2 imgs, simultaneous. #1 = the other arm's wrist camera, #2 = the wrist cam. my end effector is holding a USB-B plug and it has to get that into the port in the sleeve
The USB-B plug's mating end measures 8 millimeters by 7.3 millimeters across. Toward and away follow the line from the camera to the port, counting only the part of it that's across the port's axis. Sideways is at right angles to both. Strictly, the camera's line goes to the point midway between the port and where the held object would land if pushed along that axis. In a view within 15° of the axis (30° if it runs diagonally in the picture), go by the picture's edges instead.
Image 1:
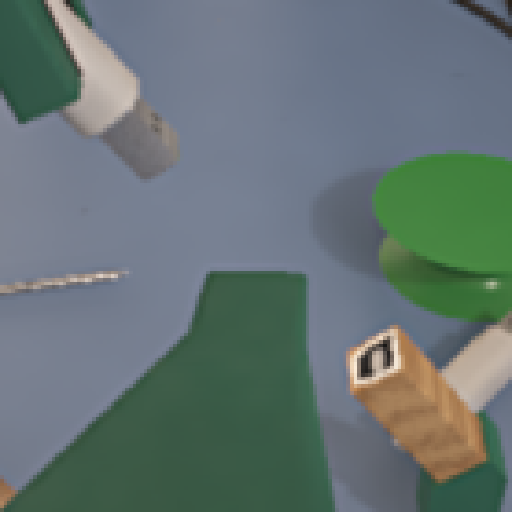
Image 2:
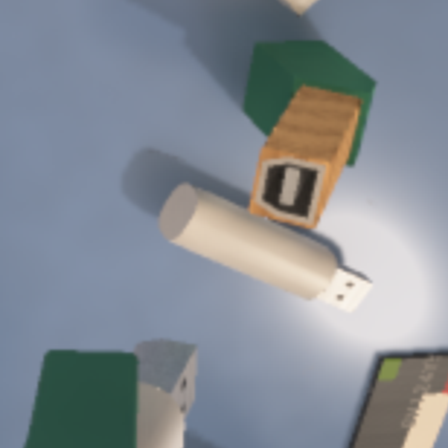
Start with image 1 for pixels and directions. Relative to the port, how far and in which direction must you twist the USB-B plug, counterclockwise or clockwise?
Twist it 6° clockwise.
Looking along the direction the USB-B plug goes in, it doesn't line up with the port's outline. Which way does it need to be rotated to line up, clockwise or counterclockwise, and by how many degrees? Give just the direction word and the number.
clockwise 6
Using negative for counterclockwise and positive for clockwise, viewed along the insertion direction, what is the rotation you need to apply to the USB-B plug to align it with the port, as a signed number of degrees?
+6°
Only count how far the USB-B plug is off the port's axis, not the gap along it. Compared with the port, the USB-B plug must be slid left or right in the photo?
Right
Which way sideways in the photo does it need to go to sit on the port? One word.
right
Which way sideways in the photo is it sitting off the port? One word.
left
